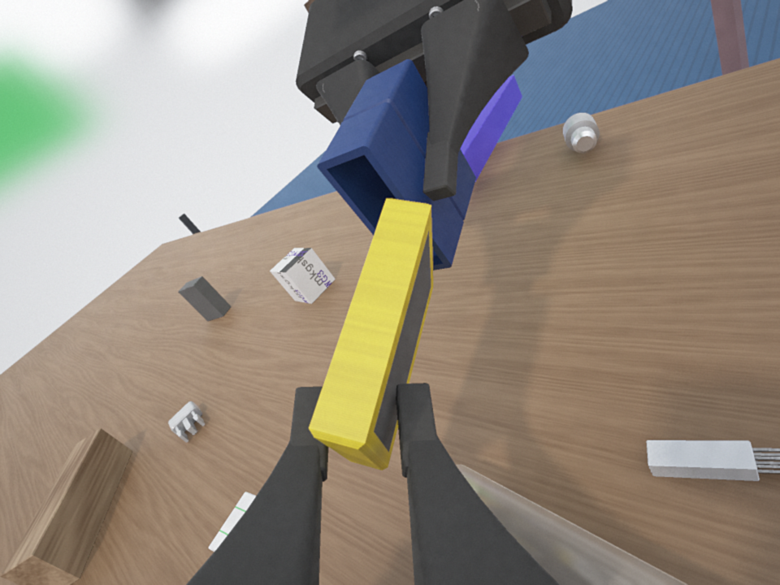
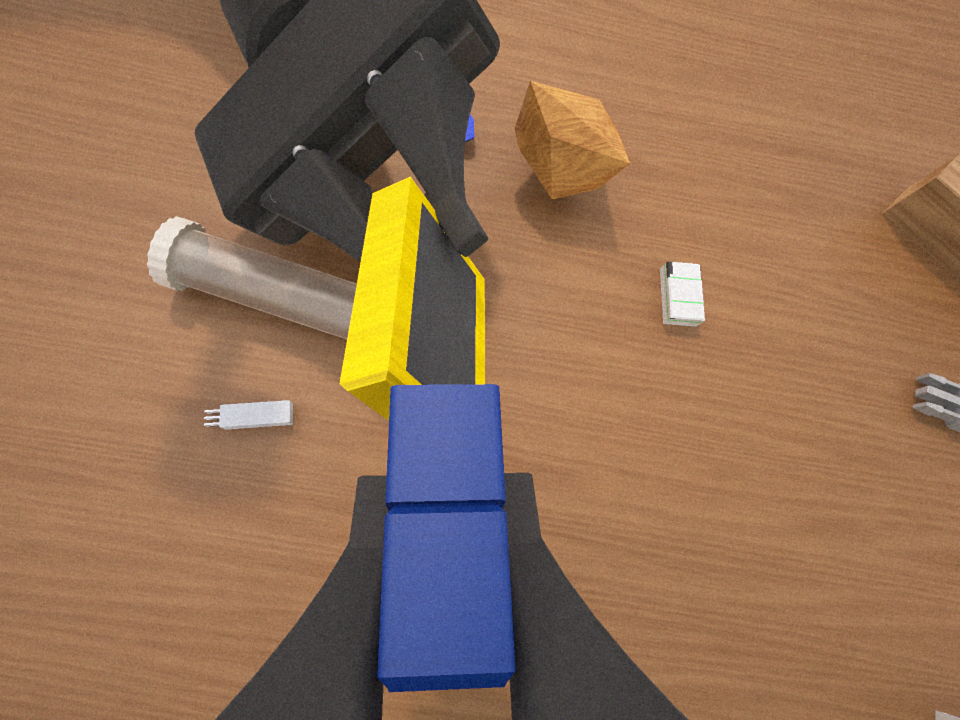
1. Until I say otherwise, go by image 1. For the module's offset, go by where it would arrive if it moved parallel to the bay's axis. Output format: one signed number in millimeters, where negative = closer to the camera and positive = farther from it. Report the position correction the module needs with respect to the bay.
-1
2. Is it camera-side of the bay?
No.
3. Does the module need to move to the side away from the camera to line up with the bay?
No
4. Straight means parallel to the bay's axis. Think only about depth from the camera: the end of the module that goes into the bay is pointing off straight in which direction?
Toward the camera
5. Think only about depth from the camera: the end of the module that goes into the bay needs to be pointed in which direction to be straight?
Away from the camera
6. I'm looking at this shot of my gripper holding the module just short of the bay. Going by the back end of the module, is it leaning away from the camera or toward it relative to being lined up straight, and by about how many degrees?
Away from the camera, 6°
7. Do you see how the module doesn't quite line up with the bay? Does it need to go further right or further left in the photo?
It needs to go further left.
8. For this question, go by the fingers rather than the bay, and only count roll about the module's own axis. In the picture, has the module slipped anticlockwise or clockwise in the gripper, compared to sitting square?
anticlockwise
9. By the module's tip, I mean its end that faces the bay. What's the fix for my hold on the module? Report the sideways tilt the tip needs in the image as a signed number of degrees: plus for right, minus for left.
3°
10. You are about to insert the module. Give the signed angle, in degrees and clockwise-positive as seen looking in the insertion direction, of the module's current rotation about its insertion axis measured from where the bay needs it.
+30°
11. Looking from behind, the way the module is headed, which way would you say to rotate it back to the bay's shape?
Counterclockwise.
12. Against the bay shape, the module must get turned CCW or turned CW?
CCW
